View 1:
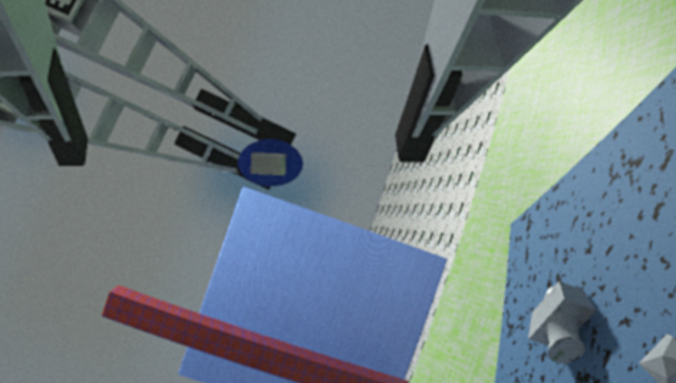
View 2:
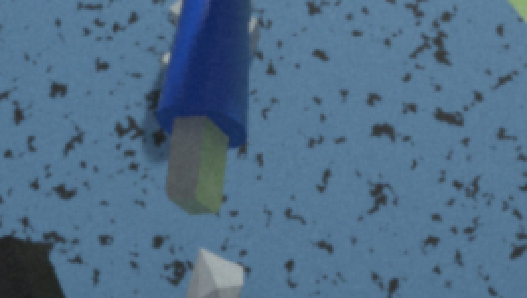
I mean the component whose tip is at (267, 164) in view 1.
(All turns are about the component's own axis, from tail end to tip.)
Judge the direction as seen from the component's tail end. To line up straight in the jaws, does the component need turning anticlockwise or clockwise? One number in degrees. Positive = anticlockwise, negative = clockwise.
23
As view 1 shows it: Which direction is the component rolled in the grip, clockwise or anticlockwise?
Anticlockwise
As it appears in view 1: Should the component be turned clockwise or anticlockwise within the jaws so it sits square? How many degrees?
23 degrees clockwise
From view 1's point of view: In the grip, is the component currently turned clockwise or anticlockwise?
Anticlockwise
